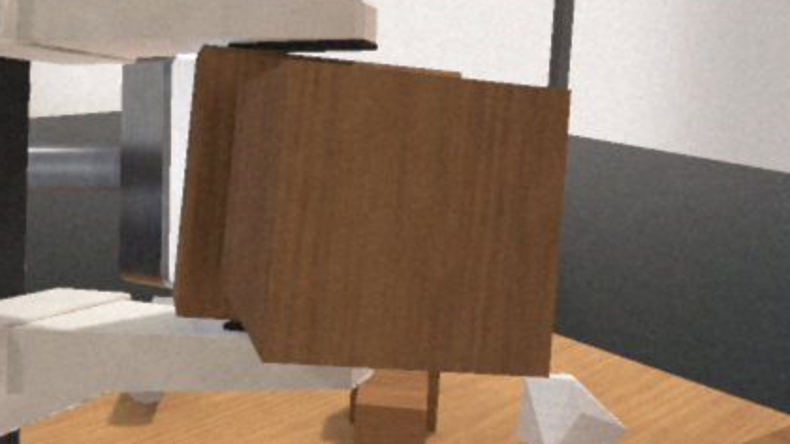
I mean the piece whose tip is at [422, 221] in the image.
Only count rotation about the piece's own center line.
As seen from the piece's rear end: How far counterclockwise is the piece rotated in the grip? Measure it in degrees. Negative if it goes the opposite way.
4

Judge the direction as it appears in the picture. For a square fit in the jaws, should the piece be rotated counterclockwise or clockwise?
Counterclockwise

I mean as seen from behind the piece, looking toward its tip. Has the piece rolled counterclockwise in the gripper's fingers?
Yes
